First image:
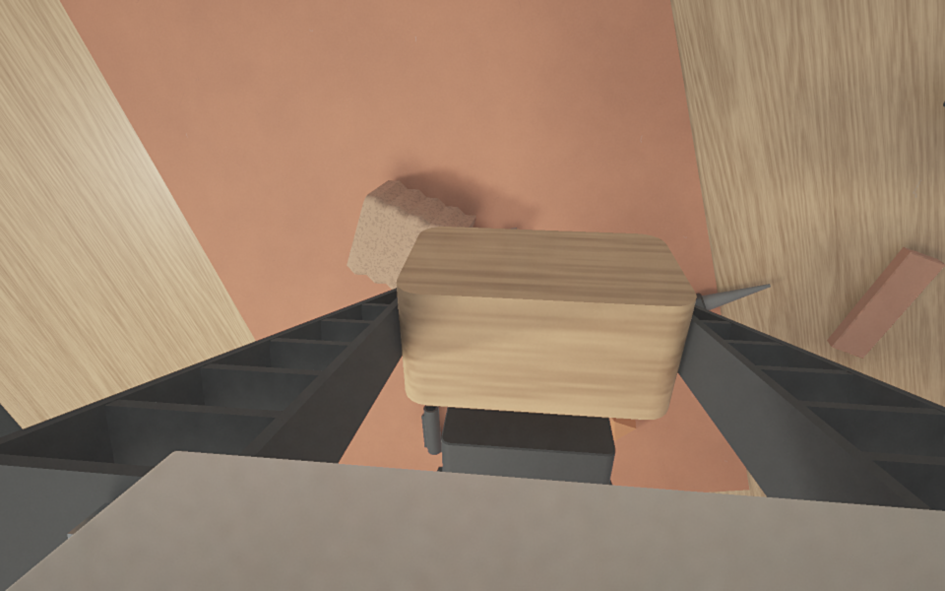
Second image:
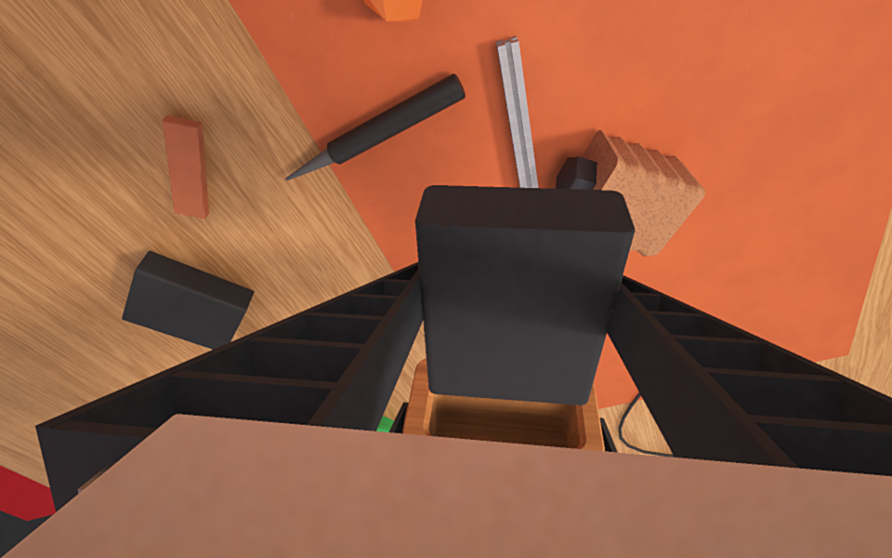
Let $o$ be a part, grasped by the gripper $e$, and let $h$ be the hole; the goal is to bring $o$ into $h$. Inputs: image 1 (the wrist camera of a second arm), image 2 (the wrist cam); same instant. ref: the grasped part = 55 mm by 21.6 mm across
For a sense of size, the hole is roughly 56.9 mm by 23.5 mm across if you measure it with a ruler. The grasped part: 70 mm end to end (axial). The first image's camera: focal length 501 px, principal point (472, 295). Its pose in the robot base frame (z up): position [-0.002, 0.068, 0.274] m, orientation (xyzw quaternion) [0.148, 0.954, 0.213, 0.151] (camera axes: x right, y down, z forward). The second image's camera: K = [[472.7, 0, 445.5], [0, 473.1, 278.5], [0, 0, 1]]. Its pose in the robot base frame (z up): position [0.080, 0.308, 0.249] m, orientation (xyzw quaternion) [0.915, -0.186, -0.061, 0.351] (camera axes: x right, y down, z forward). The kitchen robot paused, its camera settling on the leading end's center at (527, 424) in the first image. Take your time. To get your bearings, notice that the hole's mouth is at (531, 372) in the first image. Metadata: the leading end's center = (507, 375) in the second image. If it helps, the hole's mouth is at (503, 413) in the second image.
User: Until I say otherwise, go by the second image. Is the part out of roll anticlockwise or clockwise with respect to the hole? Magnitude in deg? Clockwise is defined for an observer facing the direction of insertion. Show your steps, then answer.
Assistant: Across its leading end, its midline runs from (432, 370) to (584, 381)
Matched to the hole, that would run from (432, 370) to (584, 381)
So it's rolled about 0°
=> 0°

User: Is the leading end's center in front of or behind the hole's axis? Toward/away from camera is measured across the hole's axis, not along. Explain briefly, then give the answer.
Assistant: The second image: leading end at (507, 375), hole at (503, 413)
The first image: leading end at (527, 424), hole at (531, 372)
Let g be the gap along the axis, d the offset away from the second image's camera, and s the offset to the right in the second image
s ≈ 0.1 mm
In the second image it looks 13.3 mm out along the axis: 0.57 g + 0.82 d = 13.3
In the first image it looks 17.0 mm out along the axis: 0.79 g - 0.61 d + 0.07 s = 17.0
Solving: g = 22.1 mm, d = 0.8 mm
=> Behind

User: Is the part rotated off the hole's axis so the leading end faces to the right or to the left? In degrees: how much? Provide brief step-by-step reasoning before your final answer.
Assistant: Leading end at (507, 375)
50 mm back along its center line: (517, 266)
If it were straight, that would be at (517, 266)
The difference has a component of 0.6 px to the left
At about 3.47 px/mm, that's 0.6 / 3.47 = 0.2 mm
Its back end leans asin(0.2 / 50) = 0° that way
=> 0°
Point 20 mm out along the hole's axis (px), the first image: (527, 421)
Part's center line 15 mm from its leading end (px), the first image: (525, 457)
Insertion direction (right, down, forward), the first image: [0.00, -0.87, -0.49]
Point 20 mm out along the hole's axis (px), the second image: (506, 381)
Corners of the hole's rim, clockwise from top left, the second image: (434, 383), (575, 394), (581, 447), (426, 434)
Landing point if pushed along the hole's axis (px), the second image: (503, 411)
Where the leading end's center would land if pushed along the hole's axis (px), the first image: (531, 371)
